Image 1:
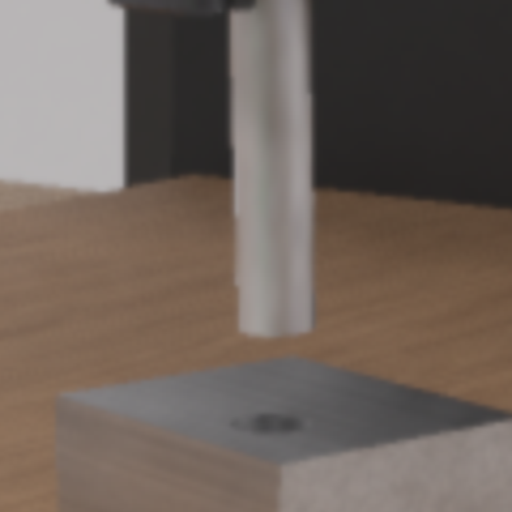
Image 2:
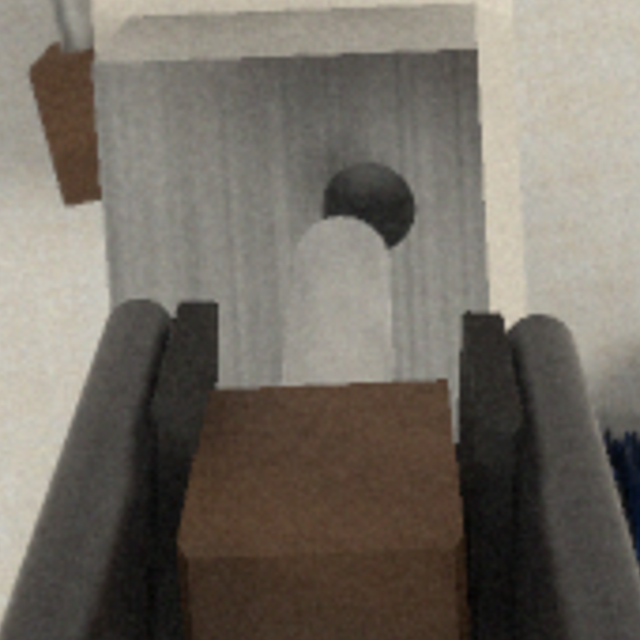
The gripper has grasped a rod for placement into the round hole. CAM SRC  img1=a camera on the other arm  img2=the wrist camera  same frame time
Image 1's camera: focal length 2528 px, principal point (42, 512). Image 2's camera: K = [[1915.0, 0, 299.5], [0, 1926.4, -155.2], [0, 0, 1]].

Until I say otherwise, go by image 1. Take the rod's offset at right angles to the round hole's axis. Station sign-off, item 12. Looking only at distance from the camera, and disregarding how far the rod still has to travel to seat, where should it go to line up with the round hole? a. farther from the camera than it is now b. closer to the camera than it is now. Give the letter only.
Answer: b

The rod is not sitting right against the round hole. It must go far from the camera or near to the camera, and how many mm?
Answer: Near to the camera, by 2.1 mm.

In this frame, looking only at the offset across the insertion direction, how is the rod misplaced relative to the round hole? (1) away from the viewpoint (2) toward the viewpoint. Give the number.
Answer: 1

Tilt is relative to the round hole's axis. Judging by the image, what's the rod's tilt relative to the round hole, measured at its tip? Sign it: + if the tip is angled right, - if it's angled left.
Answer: 2°
